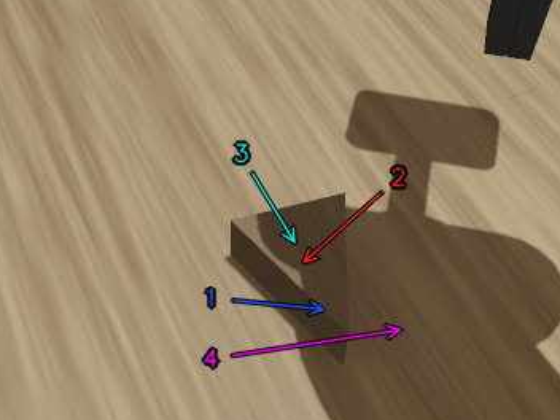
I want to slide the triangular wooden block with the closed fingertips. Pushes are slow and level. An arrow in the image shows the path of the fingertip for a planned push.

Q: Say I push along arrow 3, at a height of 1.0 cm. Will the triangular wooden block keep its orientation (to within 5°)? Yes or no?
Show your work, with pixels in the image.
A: The push goes from (252, 173) to (294, 241).
In the image, it goes mostly down.
The center of mass is at (305, 263).
The push's line passes through the center of mass.
Pushing down, through the center of mass, slides it with almost no turn.
Answer: Yes
